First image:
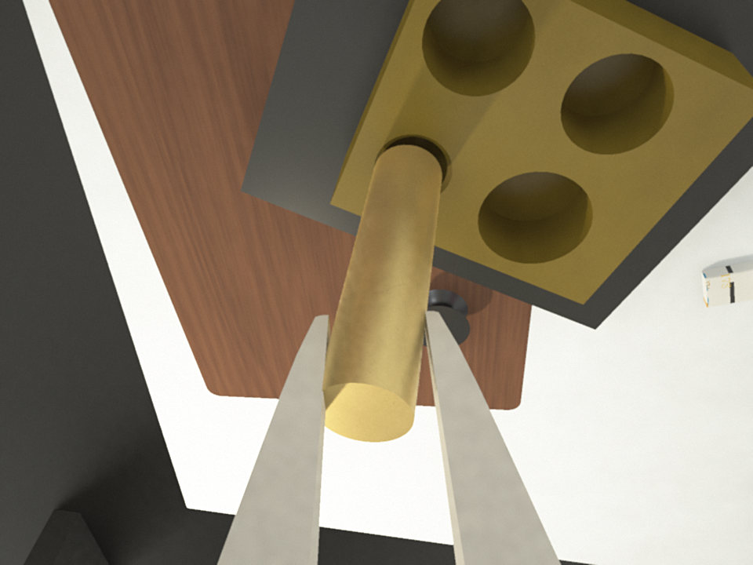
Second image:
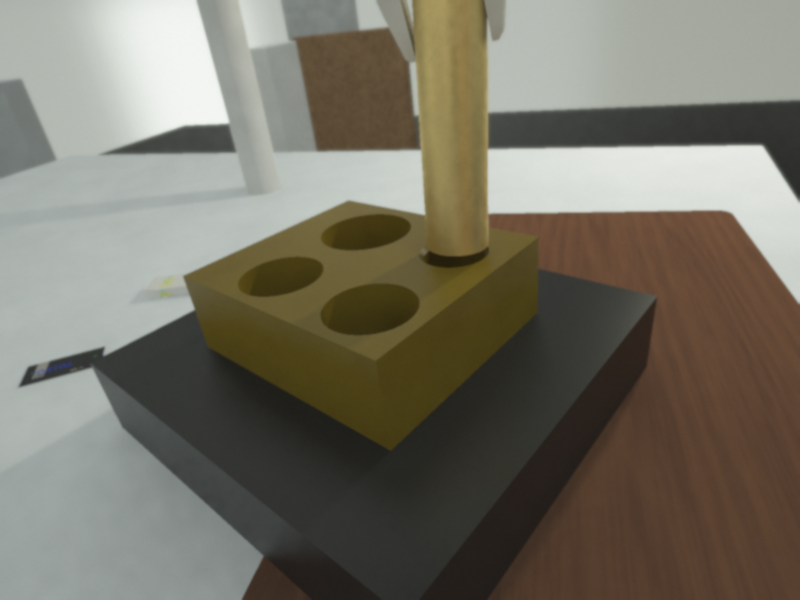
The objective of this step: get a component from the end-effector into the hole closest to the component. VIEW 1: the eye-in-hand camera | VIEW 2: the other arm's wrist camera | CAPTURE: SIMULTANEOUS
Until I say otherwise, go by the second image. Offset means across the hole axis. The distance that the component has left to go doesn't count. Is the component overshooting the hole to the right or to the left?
right

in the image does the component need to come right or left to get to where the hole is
left

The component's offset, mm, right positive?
2 mm

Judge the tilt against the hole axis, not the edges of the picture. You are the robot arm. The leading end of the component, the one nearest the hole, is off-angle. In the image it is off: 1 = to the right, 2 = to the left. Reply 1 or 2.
2

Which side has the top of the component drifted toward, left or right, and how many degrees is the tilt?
Right, 2°

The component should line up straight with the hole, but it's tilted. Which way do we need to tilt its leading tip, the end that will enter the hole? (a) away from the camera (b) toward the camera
a
